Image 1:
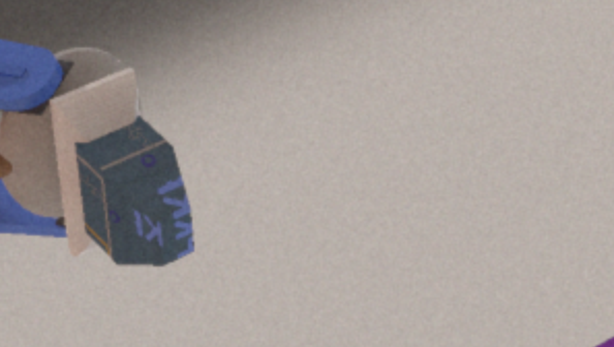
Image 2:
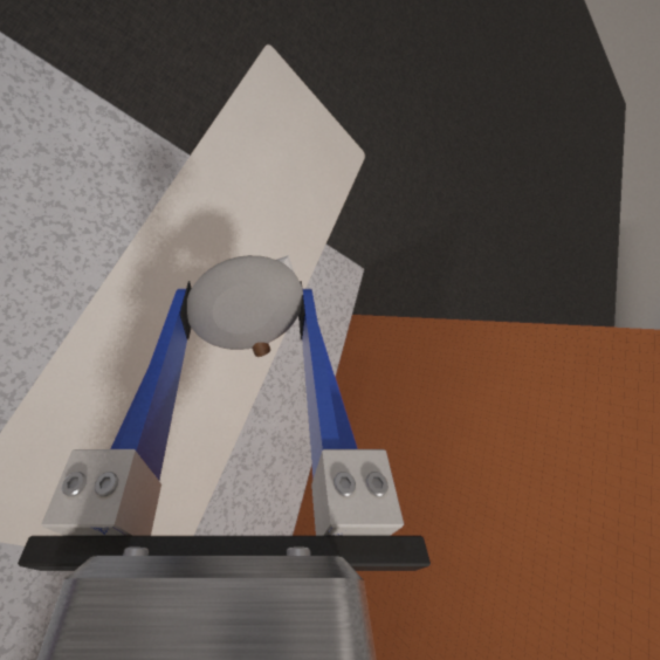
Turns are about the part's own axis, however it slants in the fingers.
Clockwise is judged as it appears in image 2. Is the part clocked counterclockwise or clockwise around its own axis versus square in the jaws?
counterclockwise

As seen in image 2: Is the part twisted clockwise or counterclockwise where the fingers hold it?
counterclockwise
